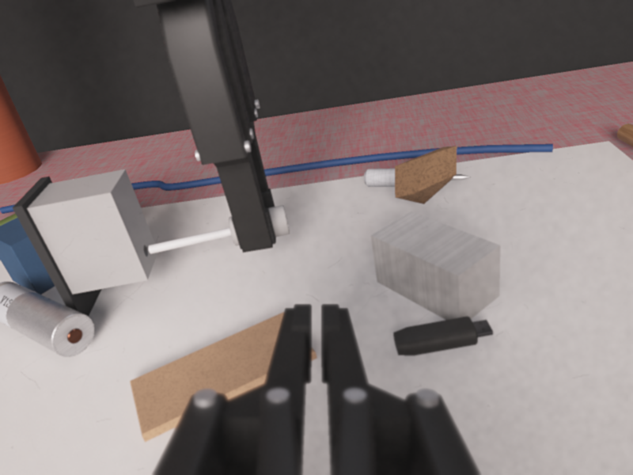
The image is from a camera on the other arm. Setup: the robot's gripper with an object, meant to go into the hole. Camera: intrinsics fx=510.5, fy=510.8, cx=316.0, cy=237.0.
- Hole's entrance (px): x=146, y=250
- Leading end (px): x=150, y=249
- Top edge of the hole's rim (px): x=145, y=245
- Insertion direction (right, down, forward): [-0.98, 0.18, 0.03]
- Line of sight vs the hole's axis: 70°
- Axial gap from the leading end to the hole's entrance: 3.3 mm
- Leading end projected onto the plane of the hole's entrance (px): x=143, y=250
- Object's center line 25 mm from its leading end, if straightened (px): x=198, y=240
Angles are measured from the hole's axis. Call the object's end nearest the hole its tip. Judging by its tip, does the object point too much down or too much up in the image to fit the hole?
down
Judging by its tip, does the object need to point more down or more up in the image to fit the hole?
up
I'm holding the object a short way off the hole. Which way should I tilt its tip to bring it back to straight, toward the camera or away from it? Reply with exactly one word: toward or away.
away
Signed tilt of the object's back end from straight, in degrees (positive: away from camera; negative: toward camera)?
+4°
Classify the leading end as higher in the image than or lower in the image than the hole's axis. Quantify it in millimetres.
0.2 mm higher
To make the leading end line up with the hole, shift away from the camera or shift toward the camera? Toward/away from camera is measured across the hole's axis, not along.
Away
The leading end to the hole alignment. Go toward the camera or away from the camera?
Away
